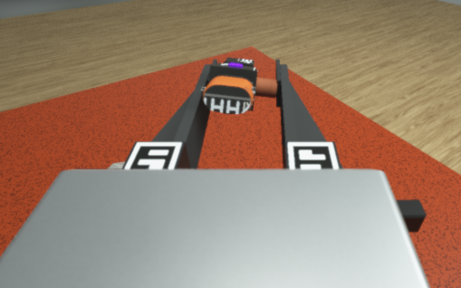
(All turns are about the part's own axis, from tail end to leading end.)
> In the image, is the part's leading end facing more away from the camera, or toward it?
Away
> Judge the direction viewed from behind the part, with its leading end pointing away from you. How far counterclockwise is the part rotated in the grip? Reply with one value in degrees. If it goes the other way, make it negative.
-7
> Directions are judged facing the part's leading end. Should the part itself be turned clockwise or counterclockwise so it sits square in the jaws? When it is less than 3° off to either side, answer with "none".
Clockwise
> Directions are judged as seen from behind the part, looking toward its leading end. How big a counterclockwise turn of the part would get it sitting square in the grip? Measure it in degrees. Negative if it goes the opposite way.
7
